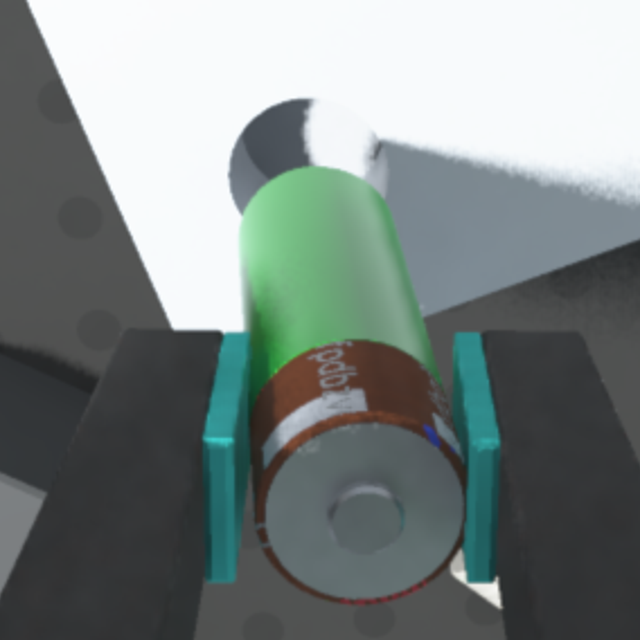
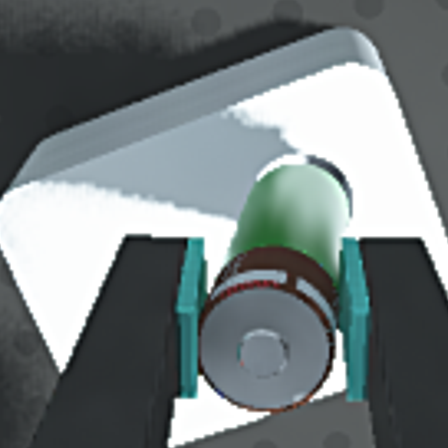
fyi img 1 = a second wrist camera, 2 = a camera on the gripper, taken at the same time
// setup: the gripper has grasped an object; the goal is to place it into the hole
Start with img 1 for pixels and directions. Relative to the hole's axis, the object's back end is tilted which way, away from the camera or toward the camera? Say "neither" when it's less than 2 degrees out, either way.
away
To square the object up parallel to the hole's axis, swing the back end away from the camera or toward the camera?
toward
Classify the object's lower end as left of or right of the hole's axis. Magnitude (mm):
right, 1 mm
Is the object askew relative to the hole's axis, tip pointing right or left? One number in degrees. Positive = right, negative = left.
-5
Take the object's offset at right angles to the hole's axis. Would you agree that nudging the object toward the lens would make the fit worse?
No
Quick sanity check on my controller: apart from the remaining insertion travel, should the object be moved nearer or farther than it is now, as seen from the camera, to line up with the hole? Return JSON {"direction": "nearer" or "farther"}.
{"direction": "nearer"}
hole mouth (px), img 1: (308, 175)
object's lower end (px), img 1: (316, 239)
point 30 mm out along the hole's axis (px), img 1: (298, 274)
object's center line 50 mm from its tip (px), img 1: (364, 513)
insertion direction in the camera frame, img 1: [-0.01, -0.29, 0.96]
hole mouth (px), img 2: (302, 203)
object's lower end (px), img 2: (297, 212)
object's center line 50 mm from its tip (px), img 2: (263, 349)
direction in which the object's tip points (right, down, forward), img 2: [0.07, -0.23, 0.97]
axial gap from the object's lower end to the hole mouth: 12 mm
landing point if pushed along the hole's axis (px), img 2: (295, 185)
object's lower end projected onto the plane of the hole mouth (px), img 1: (319, 203)
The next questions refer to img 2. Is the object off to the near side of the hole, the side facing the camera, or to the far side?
near
